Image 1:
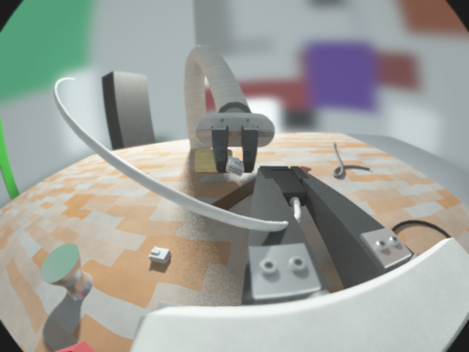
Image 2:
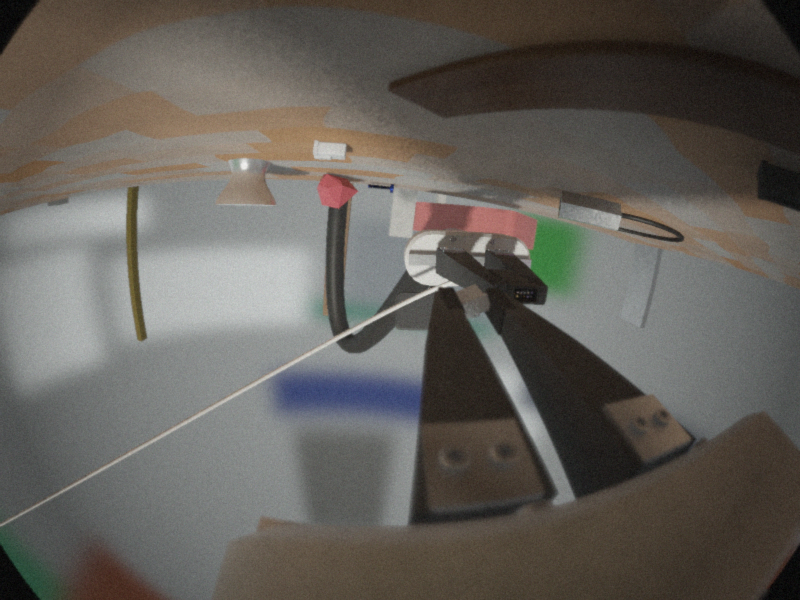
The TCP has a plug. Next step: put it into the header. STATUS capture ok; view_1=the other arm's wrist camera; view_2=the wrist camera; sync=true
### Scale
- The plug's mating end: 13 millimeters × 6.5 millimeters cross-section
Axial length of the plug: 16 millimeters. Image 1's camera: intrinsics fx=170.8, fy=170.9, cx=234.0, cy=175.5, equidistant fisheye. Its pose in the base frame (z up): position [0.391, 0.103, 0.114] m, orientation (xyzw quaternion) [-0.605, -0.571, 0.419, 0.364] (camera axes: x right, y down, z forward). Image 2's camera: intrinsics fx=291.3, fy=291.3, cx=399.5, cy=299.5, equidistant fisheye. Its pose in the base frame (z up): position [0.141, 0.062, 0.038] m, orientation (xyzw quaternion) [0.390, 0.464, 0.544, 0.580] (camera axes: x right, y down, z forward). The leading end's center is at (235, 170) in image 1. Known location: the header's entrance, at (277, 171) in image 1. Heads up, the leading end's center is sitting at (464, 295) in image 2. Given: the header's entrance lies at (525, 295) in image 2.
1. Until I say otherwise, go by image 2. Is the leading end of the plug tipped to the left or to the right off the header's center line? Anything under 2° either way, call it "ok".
ok

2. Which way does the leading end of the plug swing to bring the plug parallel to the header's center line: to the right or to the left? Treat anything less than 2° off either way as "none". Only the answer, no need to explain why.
none

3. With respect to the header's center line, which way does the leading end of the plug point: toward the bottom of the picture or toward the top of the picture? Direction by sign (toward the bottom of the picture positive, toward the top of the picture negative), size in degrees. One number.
-3

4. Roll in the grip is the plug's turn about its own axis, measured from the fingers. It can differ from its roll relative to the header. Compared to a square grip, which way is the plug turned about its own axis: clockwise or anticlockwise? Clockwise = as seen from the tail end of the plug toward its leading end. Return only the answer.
anticlockwise

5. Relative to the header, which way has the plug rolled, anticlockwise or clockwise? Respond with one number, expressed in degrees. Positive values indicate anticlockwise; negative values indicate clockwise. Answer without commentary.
23

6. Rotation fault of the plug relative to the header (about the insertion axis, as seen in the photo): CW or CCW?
CCW
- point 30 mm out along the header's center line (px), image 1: (270, 159)
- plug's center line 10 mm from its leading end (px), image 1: (235, 165)
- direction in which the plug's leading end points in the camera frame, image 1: [0.00, 0.45, -0.89]
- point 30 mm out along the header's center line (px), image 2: (555, 316)
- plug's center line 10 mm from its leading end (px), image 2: (469, 302)
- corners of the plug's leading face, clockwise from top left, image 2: (449, 293), (475, 283), (479, 296), (453, 306)
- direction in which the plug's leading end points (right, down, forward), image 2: [-0.02, -0.34, 0.94]
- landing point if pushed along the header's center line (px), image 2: (463, 293)
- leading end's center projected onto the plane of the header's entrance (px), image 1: (235, 171)

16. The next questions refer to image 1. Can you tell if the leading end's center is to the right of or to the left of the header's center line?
left

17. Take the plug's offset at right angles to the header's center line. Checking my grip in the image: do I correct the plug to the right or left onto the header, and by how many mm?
Right, 30.9 mm

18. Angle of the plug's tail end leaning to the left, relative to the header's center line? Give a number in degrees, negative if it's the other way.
-1
